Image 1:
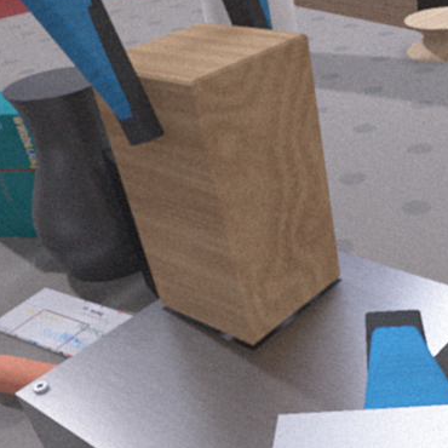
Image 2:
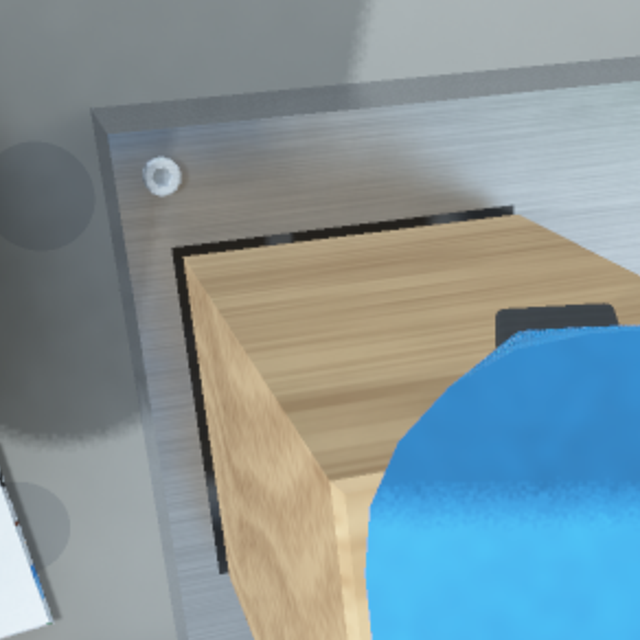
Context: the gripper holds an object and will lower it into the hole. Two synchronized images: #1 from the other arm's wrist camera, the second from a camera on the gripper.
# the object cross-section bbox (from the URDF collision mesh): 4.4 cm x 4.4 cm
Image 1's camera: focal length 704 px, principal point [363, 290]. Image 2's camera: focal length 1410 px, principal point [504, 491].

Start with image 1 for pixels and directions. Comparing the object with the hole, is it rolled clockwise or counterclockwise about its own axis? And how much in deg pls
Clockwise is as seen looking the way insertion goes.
0°
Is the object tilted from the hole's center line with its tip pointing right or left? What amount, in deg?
0°
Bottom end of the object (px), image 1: [252, 291]
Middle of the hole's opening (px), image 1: [252, 294]
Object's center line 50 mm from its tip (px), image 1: [221, 157]
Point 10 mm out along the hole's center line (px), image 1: [247, 270]
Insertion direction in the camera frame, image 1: [0.10, 0.82, 0.57]
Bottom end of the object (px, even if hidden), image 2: [371, 396]
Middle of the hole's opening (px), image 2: [364, 391]
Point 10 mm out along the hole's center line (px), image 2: [383, 414]
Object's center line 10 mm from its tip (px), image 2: [390, 418]
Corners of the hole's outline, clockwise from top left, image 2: [171, 247], [513, 204], [529, 515], [219, 574]
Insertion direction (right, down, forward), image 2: [-0.33, -0.35, 0.88]
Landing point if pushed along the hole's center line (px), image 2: [368, 393]
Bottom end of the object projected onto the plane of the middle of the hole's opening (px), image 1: [253, 294]
